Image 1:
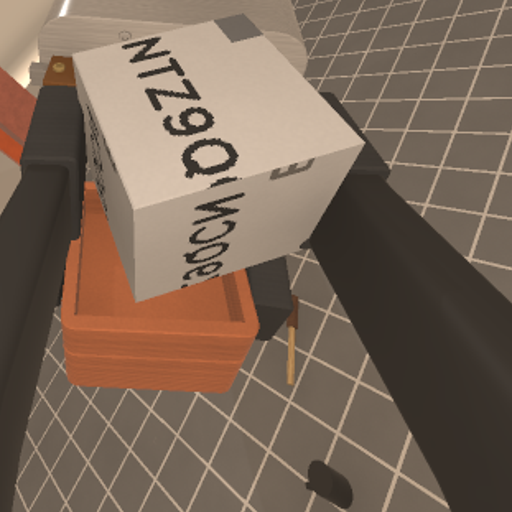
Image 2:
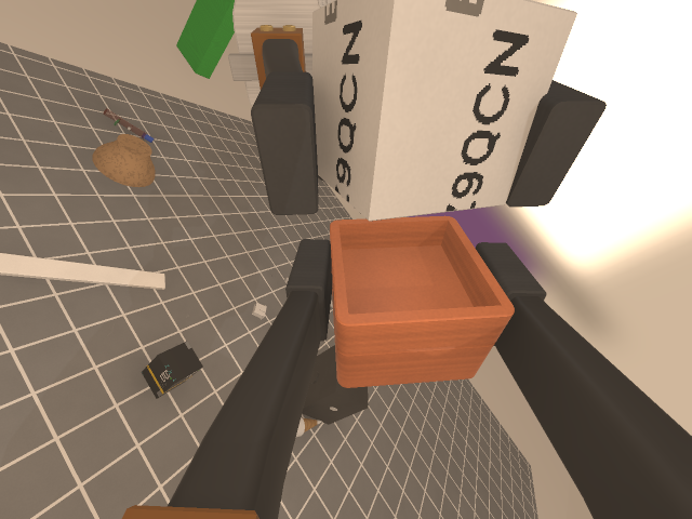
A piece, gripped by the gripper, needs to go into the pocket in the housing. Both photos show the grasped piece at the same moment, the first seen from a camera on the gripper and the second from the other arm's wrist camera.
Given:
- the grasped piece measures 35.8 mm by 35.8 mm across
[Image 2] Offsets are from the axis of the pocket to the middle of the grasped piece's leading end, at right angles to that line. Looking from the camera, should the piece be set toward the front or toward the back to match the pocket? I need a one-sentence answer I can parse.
It should be set toward the front.
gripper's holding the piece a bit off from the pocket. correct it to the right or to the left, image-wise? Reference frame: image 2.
to the right
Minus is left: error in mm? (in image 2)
-5.7 mm
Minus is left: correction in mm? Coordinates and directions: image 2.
5.7 mm
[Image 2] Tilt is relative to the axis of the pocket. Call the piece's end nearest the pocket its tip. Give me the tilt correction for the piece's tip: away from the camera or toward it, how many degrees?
Away from the camera, 10°
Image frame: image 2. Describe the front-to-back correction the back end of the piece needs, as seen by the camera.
Leaning toward the camera
